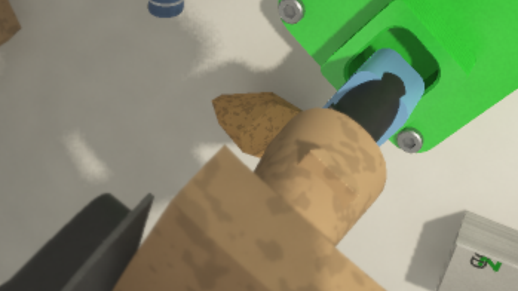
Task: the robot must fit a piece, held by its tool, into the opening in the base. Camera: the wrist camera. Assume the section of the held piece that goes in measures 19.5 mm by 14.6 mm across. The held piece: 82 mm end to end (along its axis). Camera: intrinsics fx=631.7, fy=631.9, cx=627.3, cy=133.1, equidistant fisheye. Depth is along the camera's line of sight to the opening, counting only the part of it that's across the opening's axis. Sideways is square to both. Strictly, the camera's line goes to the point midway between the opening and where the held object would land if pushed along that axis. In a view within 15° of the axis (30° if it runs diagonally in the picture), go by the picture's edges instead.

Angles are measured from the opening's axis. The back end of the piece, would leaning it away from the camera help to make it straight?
Yes

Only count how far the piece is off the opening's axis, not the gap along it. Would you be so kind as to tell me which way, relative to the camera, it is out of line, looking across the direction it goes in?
Away from the camera

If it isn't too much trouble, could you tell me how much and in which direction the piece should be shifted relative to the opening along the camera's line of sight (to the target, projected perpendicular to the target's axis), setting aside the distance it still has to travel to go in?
4 mm toward the camera

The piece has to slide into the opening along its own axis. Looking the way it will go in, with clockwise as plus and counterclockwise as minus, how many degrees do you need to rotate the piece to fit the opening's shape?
+4°

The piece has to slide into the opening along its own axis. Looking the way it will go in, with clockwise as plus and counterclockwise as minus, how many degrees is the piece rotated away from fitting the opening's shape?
-4°
